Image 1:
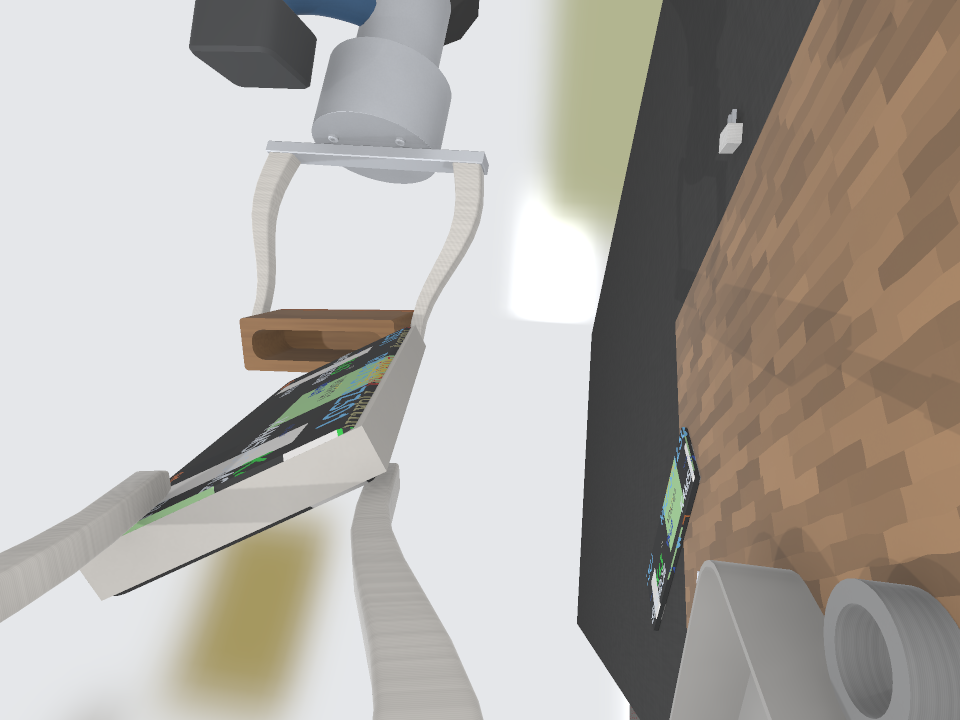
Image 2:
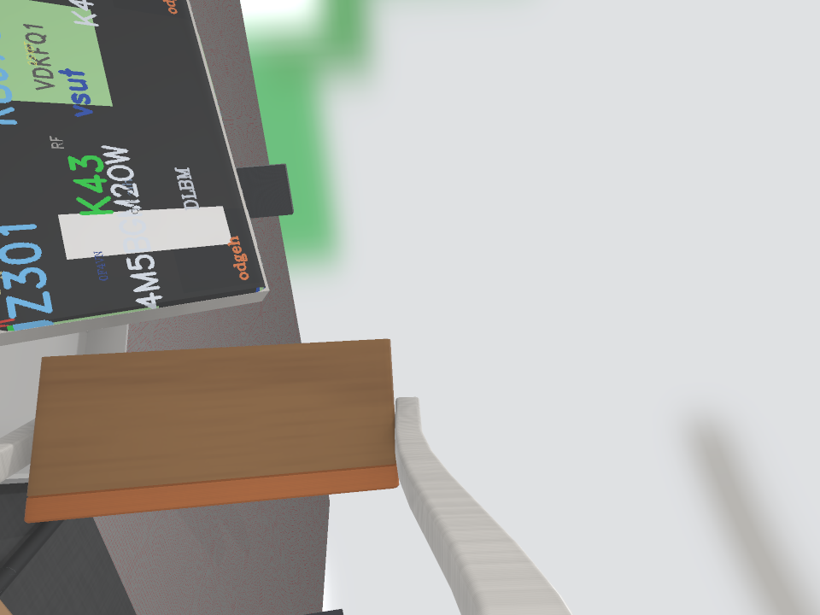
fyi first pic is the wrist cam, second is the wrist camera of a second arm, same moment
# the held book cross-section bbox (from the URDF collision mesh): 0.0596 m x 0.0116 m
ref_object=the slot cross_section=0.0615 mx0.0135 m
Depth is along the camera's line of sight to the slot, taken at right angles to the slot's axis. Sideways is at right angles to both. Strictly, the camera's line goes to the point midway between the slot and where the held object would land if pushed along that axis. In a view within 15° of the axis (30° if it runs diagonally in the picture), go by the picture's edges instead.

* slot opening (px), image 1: (316, 346)
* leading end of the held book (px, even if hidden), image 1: (353, 367)
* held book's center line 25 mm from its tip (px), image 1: (340, 383)
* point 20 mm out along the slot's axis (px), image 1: (290, 356)
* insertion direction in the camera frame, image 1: [0.21, -0.21, 0.96]
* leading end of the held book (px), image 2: (150, 315)
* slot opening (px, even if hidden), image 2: (236, 353)
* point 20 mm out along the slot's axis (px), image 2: (238, 272)
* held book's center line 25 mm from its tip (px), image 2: (129, 223)
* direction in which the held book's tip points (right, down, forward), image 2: [0.31, 0.93, -0.17]
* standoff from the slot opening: 11 mm
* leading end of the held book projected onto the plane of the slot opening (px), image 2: (147, 361)
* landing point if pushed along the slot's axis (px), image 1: (365, 360)

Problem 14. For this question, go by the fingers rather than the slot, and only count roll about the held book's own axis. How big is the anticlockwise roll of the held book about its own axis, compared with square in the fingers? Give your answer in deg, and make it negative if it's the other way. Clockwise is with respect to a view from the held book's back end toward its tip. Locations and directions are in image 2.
23.8

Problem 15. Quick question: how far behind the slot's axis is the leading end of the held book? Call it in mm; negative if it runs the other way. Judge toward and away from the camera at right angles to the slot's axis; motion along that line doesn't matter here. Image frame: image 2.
13

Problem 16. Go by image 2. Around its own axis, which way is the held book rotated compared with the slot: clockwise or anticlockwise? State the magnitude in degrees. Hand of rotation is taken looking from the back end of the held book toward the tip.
23.8 degrees anticlockwise

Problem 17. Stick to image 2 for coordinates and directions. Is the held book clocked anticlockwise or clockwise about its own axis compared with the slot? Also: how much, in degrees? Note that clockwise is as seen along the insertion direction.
23.8 degrees anticlockwise

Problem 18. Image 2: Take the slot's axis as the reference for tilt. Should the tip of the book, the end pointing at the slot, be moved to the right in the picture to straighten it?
No

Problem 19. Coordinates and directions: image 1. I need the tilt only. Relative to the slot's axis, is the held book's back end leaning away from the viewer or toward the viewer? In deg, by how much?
13.3 degrees toward
